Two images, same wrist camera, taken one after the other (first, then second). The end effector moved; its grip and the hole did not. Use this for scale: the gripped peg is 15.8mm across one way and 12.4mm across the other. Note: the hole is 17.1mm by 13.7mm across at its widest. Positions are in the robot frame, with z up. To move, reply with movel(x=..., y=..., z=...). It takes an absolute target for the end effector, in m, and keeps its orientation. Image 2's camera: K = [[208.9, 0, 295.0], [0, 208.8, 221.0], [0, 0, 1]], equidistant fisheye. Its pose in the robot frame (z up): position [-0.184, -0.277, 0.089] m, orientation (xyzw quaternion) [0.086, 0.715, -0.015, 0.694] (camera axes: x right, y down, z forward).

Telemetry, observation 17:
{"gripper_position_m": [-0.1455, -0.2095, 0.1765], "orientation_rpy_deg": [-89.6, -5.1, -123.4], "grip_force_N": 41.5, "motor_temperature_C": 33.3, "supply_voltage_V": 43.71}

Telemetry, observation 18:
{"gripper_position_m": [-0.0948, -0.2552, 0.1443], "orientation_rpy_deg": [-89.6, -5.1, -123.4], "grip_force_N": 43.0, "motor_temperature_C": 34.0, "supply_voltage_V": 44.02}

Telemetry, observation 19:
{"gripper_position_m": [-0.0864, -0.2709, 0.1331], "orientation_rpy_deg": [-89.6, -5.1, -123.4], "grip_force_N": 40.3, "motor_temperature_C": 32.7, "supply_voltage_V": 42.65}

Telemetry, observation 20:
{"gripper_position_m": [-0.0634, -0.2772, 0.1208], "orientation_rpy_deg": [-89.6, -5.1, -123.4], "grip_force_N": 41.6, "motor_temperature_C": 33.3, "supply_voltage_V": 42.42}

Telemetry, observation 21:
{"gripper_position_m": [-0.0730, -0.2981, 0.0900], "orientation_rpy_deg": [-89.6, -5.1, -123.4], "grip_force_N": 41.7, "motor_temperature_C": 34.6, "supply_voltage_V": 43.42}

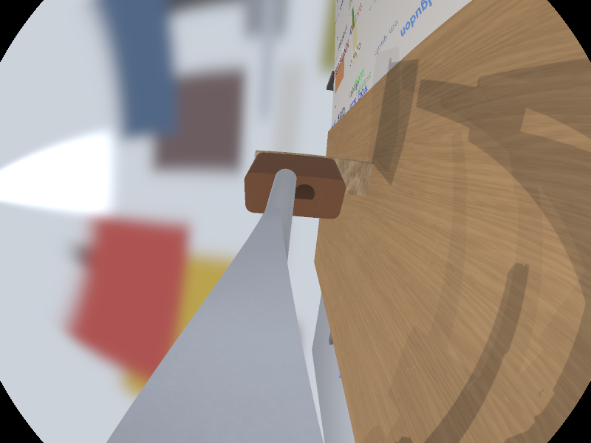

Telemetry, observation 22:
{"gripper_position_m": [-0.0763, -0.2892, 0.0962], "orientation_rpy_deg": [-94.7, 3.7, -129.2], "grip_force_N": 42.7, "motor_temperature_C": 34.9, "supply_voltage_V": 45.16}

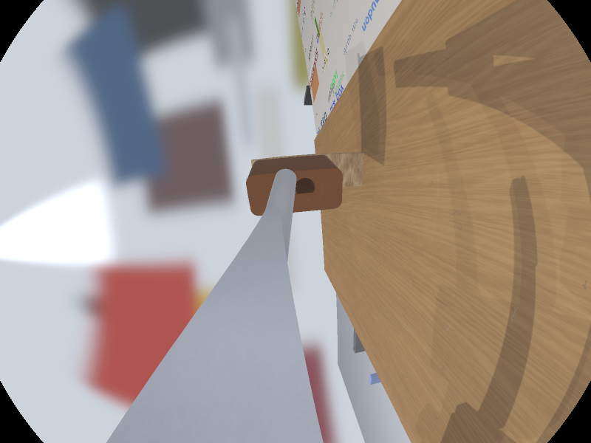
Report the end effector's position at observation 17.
[-0.1455, -0.2095, 0.1765]
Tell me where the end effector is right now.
[-0.0763, -0.2892, 0.0962]
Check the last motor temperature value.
34.9 C
